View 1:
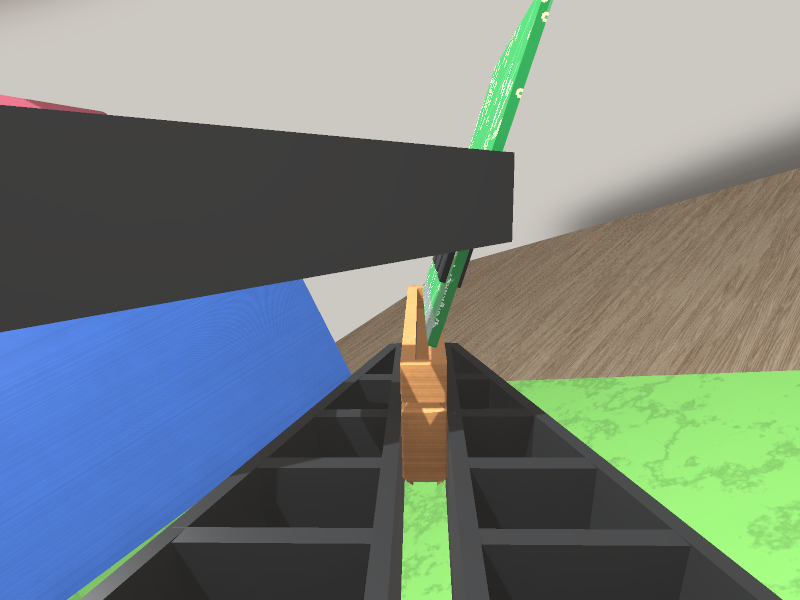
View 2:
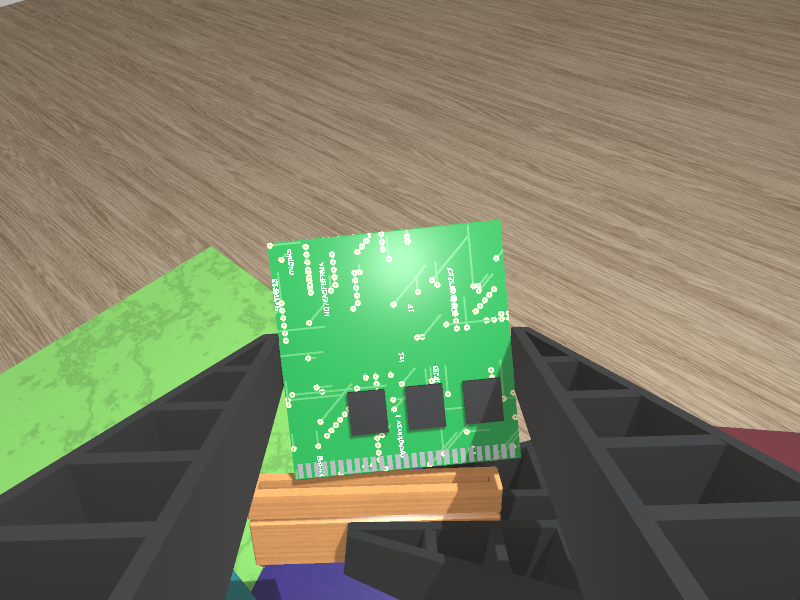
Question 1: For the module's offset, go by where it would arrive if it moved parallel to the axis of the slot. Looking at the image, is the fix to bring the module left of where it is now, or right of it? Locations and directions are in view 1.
The fix is to bring it left.
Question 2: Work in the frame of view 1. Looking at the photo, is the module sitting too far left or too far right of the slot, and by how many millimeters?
Too far right, 1 mm
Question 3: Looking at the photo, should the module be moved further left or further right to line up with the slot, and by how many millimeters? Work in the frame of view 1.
Further left, 1 mm
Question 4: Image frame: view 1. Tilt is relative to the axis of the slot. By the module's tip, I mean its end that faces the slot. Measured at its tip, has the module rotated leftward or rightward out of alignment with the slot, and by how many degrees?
Leftward, 18°
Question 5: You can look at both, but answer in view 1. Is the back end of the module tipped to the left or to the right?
right
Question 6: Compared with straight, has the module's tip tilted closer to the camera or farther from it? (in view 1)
Closer to the camera.
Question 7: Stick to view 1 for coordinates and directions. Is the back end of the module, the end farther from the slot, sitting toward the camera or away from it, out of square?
Away from it
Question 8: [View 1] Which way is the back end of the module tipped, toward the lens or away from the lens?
Away from the lens
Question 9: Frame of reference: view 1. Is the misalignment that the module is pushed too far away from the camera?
No
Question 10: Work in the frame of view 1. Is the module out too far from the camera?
No
